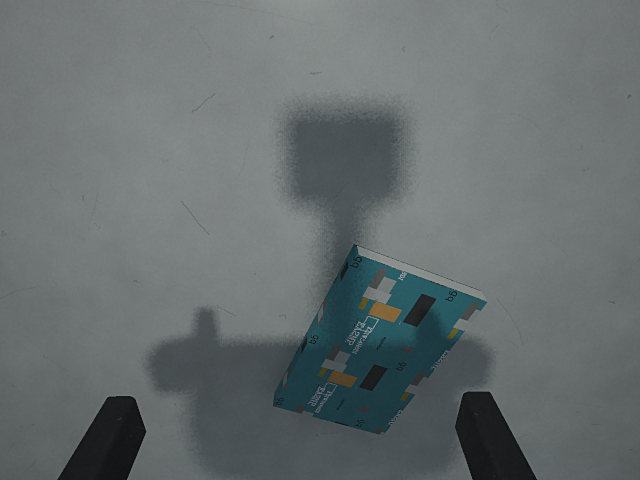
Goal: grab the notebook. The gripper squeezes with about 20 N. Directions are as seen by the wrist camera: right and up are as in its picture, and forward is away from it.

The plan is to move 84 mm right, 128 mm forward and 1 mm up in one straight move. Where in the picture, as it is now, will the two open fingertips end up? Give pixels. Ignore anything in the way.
(362, 327) and (522, 325)

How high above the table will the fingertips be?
19 mm

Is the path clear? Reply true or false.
true

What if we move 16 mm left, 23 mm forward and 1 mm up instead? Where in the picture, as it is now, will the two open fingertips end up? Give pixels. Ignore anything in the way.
(125, 386) and (394, 382)

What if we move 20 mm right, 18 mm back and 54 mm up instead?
(184, 248) and (553, 244)

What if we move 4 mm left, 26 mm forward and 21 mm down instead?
(160, 442) and (425, 438)

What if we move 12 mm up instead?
(141, 377) and (458, 373)

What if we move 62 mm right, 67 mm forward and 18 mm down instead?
(328, 393) and (538, 390)
